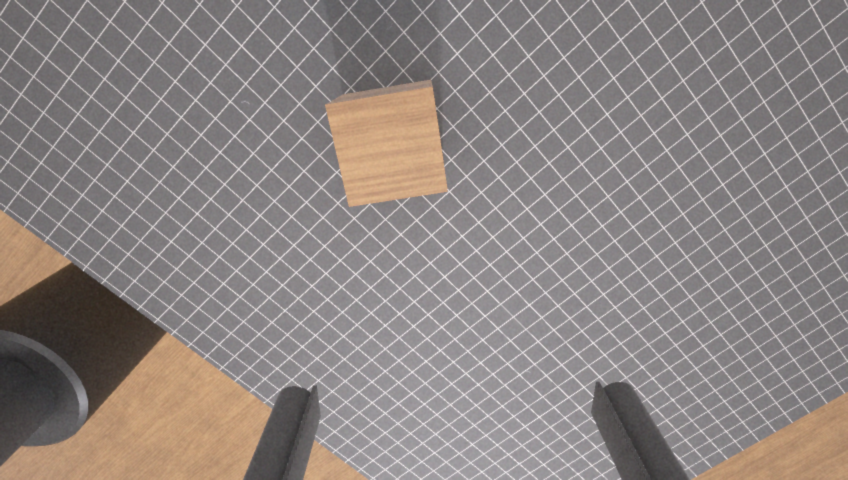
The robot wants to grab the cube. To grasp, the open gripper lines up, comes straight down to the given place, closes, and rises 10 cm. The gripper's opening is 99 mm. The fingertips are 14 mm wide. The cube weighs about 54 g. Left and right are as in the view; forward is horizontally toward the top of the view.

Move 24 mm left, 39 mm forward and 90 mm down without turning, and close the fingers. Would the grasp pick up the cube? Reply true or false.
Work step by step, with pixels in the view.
Open fingertips: (302, 215) and (496, 212)
Their height above the table: 19 mm
Way in: clear.
Between the pads: nothing. They close 6 mm to the side of it.
Answer: false

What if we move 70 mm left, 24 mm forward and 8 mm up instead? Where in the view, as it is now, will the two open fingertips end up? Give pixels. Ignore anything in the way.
(91, 360) and (395, 356)

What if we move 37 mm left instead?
(216, 400) and (490, 397)

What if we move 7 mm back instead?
(320, 415) and (590, 411)

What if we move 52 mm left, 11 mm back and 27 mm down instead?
(212, 376) and (445, 373)

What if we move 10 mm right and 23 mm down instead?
(356, 360) and (599, 357)

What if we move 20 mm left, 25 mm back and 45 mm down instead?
(301, 375) and (511, 373)
